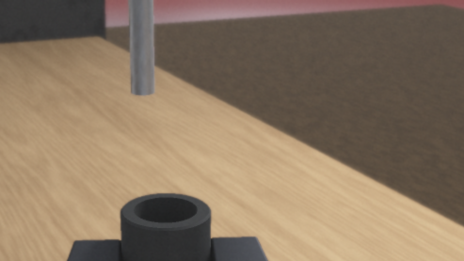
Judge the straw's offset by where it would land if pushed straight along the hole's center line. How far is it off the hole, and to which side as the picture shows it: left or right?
3.8 mm to the left
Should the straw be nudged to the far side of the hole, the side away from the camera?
Yes
